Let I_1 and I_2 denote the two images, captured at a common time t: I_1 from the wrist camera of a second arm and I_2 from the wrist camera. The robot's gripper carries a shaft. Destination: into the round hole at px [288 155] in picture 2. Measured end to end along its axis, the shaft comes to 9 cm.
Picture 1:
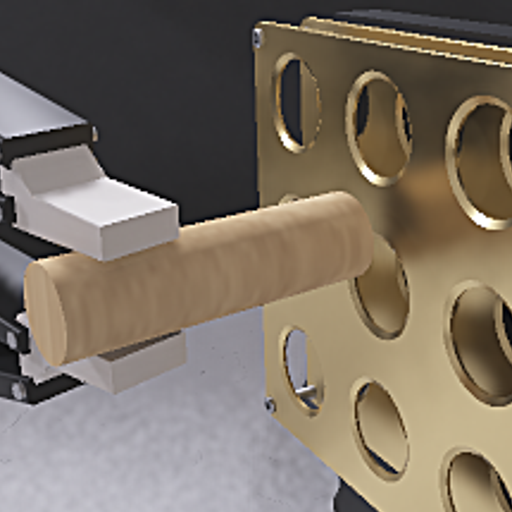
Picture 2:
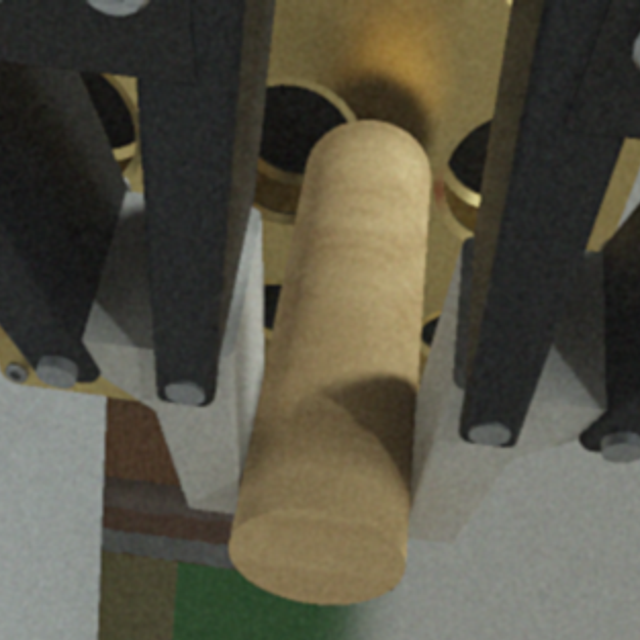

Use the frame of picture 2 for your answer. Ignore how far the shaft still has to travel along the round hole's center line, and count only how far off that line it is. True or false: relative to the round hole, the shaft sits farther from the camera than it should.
False
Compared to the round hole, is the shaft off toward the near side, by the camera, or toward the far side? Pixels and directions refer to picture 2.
Toward the near side, 3.8 mm.
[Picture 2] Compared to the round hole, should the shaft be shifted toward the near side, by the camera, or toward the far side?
Toward the far side, 3.8 mm.
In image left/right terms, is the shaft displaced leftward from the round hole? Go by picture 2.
No
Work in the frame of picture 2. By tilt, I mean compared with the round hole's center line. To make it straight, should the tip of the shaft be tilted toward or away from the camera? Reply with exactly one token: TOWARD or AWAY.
AWAY
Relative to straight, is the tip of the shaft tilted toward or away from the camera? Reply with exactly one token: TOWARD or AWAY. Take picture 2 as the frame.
TOWARD
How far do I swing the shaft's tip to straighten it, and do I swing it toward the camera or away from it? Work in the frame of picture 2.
6°, away from the camera
